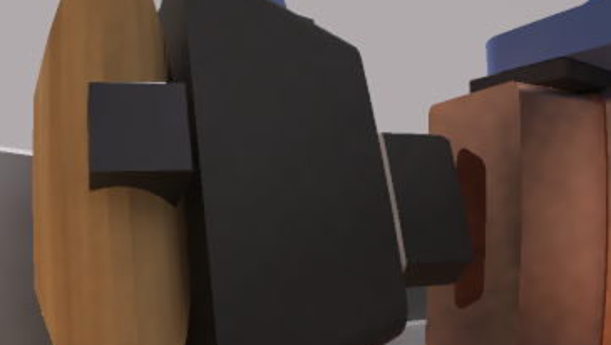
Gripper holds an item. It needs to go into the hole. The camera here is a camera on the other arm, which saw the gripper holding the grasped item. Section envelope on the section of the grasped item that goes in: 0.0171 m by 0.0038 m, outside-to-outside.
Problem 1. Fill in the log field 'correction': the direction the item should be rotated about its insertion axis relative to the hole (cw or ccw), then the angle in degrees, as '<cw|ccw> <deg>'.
cw 17
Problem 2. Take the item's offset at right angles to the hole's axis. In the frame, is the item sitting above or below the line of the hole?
Above
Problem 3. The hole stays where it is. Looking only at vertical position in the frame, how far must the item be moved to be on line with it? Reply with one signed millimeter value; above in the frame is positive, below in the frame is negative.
-2.9 mm
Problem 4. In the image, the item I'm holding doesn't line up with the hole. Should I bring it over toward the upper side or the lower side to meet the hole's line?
lower
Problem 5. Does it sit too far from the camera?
No.
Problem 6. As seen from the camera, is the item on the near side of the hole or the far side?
near
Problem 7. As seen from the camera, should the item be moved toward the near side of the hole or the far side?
far
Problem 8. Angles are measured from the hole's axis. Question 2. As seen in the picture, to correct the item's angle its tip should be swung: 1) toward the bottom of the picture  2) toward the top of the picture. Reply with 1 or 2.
1
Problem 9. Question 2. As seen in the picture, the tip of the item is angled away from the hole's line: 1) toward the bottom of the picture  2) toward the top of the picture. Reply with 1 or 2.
2
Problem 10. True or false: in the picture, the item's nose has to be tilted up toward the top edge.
False
